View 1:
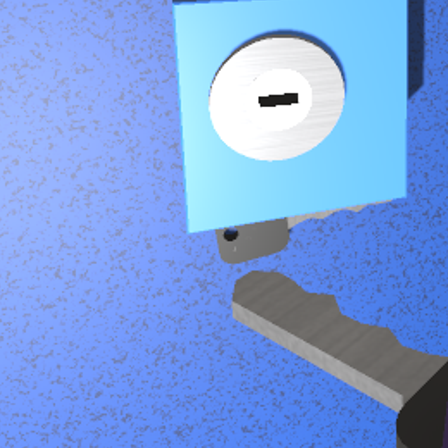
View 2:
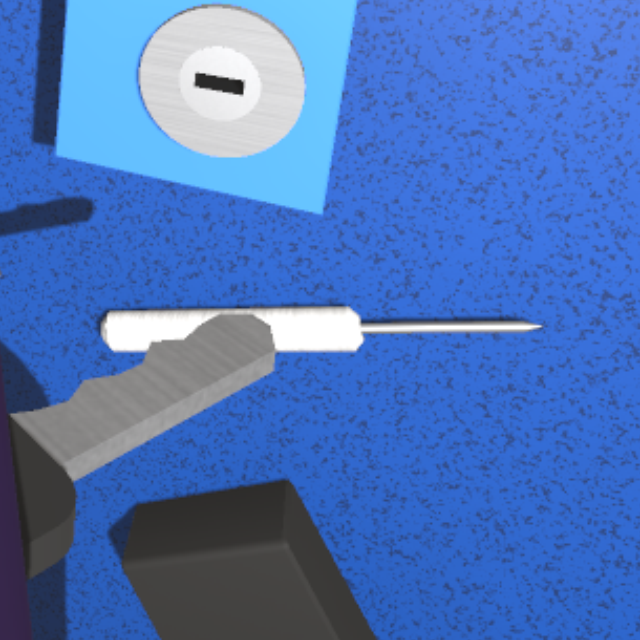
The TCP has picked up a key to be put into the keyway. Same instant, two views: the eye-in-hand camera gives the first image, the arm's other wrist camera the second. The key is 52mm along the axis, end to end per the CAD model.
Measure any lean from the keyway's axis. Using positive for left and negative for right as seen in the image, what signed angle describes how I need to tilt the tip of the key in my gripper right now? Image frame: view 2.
34°
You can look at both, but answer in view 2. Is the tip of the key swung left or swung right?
It's swung right.
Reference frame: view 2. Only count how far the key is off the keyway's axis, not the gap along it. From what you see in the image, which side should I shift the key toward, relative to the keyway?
The left
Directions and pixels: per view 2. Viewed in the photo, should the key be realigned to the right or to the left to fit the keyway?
Left
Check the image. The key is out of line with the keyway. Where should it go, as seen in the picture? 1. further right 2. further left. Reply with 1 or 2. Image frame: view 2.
2
